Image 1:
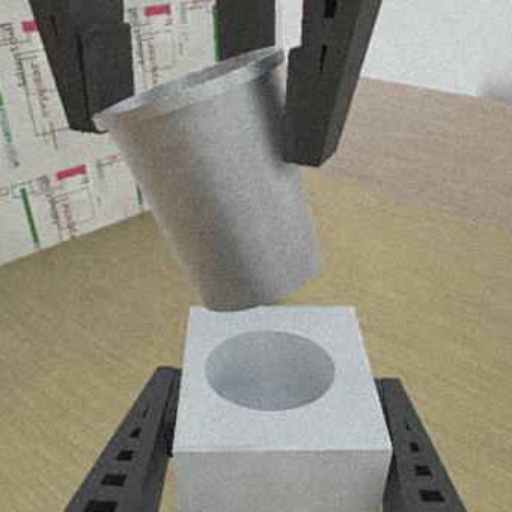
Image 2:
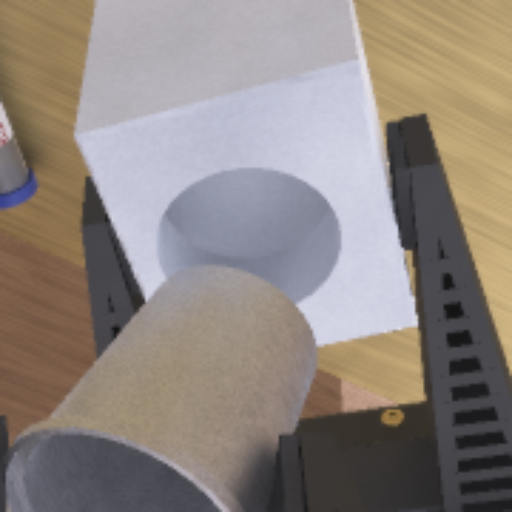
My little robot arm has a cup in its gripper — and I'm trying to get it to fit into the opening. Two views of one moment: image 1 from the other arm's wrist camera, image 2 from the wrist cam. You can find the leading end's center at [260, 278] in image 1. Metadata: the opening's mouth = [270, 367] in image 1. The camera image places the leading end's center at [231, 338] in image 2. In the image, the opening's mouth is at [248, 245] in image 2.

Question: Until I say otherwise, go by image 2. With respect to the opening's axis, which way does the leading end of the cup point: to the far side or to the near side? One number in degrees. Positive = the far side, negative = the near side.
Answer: 2

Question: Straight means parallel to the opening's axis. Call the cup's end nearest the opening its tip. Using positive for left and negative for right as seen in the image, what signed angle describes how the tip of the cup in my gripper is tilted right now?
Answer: -21°

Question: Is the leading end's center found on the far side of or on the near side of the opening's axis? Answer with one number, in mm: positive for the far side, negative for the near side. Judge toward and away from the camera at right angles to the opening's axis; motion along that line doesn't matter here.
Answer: 0
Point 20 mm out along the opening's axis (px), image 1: [272, 289]
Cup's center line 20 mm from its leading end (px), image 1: [224, 183]
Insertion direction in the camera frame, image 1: [-0.04, 0.80, 0.60]
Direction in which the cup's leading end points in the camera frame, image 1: [0.31, 0.81, 0.49]
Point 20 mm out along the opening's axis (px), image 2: [250, 331]
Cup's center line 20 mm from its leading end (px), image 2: [178, 431]
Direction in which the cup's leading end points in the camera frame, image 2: [0.40, -0.65, 0.64]
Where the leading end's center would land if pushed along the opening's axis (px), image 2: [230, 245]
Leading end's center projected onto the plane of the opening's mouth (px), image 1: [258, 364]

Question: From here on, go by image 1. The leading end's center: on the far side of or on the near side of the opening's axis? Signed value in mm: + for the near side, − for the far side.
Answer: -1

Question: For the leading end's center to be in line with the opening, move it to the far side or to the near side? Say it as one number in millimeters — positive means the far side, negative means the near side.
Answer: -1
